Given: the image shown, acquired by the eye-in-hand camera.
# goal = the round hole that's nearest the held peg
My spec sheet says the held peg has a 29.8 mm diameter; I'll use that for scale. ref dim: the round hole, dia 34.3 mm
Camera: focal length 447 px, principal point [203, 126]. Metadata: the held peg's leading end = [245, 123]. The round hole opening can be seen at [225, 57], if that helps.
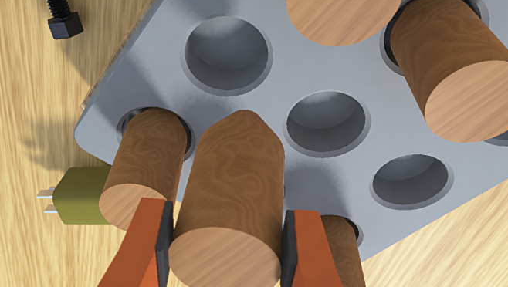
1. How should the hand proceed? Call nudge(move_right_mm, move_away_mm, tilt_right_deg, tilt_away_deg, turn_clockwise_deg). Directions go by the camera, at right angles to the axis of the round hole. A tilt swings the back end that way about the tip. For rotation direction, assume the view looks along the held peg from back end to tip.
nudge(-9.4, -11.8, 4, 2, 0)
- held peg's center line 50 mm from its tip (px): [229, 225]
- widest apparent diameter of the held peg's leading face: 34 px
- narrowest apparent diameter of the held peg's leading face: 27 px
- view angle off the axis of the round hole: 30 deg
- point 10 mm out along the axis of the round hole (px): [224, 70]
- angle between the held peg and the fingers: 4 deg
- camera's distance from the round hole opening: 18.4 cm
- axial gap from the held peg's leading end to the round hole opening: 27.5 mm
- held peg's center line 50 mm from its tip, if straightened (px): [241, 230]
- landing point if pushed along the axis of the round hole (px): [246, 83]
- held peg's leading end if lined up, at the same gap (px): [221, 95]
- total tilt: 4 deg
